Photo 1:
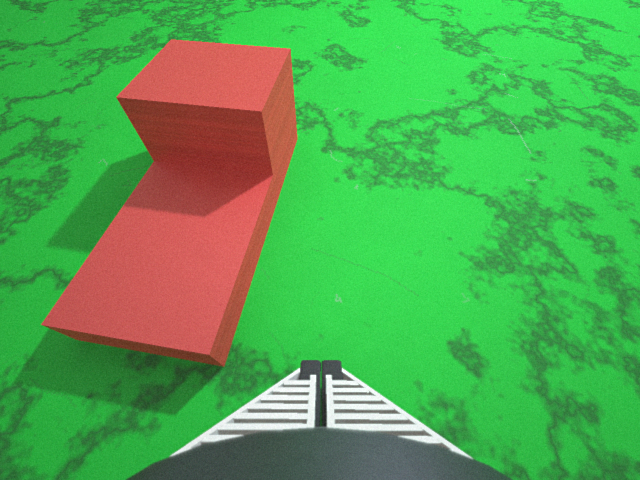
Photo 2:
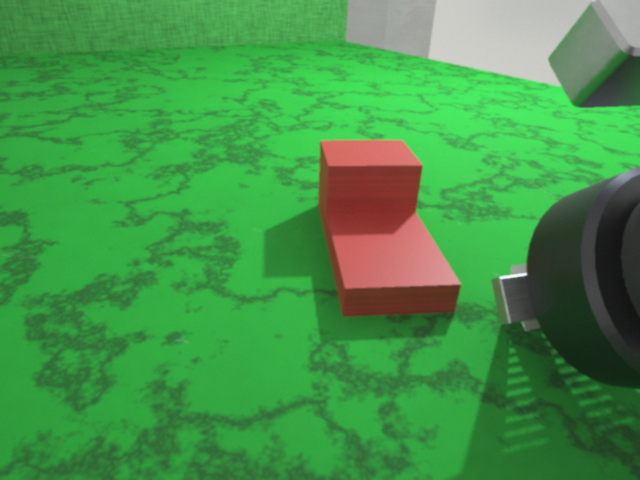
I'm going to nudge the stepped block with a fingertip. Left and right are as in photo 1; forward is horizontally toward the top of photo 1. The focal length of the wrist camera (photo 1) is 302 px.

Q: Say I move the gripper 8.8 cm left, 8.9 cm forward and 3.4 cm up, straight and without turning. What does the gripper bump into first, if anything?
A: The stepped block

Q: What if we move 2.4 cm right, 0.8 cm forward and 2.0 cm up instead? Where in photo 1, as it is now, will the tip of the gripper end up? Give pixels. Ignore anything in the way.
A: (407, 323)

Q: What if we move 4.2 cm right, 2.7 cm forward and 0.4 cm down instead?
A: (430, 293)
